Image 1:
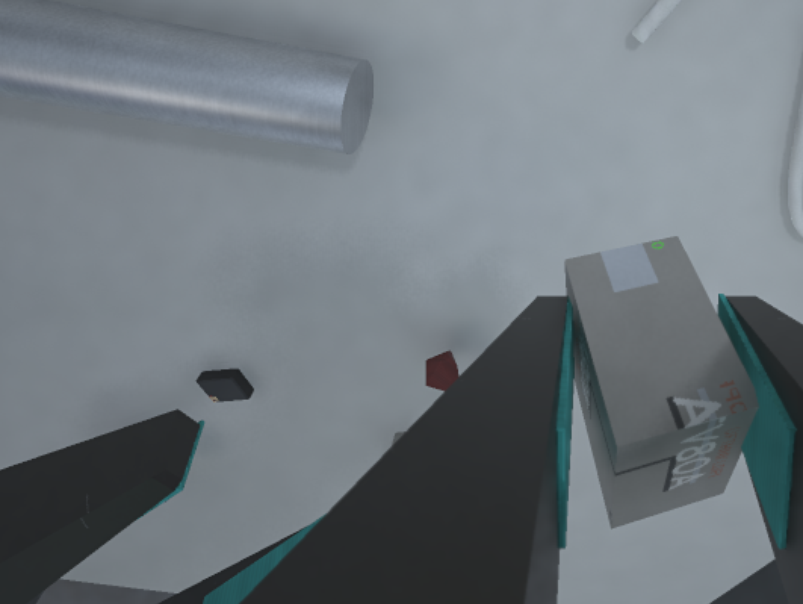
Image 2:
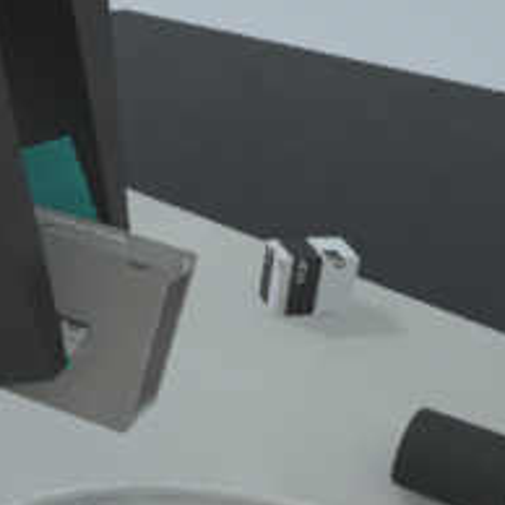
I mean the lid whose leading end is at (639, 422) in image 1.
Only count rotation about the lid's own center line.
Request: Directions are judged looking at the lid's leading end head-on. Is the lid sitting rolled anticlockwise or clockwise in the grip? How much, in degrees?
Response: clockwise, 15 degrees
